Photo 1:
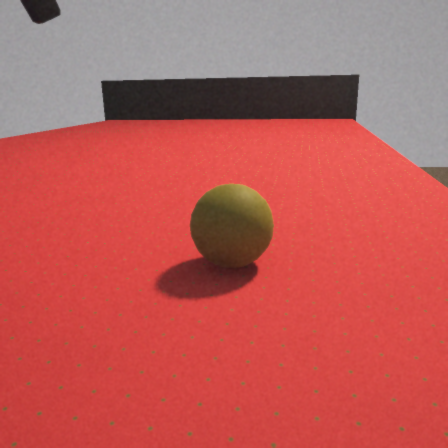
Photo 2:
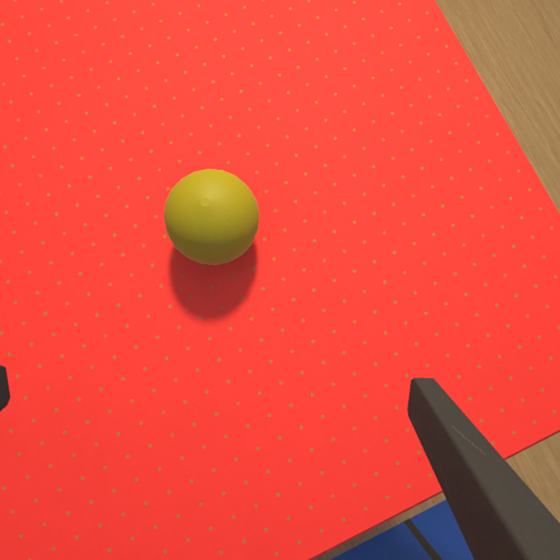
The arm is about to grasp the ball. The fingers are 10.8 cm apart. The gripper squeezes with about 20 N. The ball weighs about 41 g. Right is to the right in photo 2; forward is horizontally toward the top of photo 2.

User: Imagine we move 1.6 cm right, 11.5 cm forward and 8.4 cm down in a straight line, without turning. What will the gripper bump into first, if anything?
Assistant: Nothing
